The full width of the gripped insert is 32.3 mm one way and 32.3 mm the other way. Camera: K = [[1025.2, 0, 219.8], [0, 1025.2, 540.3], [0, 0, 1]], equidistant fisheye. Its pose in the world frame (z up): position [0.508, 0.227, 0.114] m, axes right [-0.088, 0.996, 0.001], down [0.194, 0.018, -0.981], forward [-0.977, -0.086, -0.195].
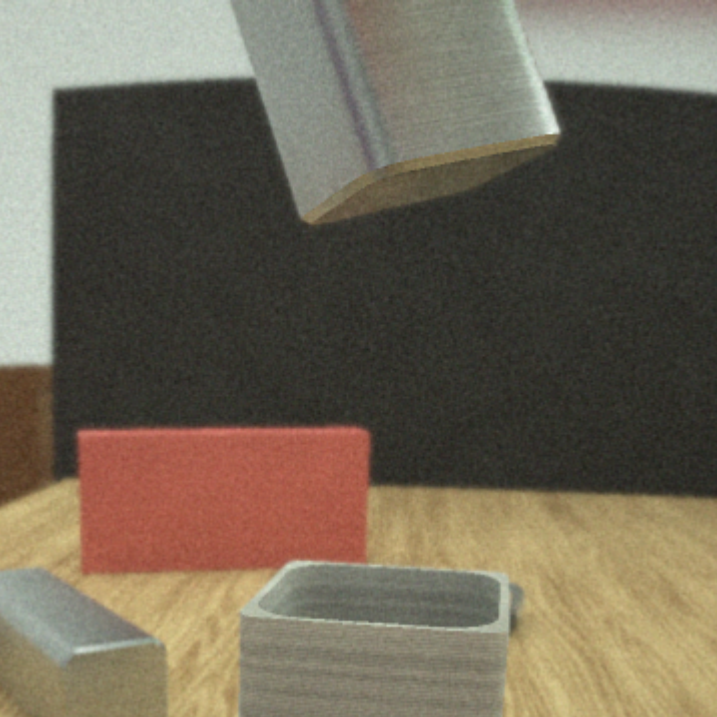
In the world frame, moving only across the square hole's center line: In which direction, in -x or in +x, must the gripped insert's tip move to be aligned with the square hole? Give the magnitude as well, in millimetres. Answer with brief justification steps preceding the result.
Move right ≈ -5.5 mm, along [0.10, 1.00, 0.00]
Move away from the camera ≈ 11.5 mm, along [-1.00, 0.10, 0.00]
x: -5.5 × 0.1 + 11.5 × -1.0 = -12.0 mm
=> 12.0 mm -x
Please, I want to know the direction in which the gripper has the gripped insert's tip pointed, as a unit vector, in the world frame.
[0.02, 0.29, -0.96]
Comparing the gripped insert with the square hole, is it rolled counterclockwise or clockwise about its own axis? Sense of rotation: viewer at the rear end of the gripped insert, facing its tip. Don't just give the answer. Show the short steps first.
Across its tip, its midline runs from (337, 205) to (513, 168)
Matched to the square hole, that would run from (331, 214) to (528, 156)
So it's rolled about 31° counterclockwise
=> counterclockwise
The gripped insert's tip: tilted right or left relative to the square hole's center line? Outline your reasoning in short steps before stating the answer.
Tip at (429, 184)
20 mm back along its center line: (387, 58)
If it were straight, that would be at (427, 52)
The difference has a component of 40.6 px left
At about 6.88 px/mm, that's 40.6 / 6.88 = 5.9 mm
Its rear end leans asin(5.9 / 20) = 17° that way, so its tip points right
=> right
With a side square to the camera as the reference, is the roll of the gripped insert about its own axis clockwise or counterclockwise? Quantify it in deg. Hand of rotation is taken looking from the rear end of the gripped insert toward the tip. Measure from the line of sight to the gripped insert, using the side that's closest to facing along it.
29° counterclockwise
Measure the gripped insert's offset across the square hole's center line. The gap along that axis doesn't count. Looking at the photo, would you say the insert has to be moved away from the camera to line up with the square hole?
Yes
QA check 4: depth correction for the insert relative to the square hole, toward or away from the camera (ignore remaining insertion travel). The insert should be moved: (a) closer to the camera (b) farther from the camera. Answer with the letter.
b
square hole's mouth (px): (386, 592)
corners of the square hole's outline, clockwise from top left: (296, 562), (500, 573), (499, 630), (246, 613)
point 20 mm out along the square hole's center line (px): (390, 468)
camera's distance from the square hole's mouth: 16.5 cm
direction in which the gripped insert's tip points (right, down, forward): [0.29, 0.95, 0.14]
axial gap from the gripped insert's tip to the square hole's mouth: 62.7 mm
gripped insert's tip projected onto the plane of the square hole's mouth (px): (420, 612)
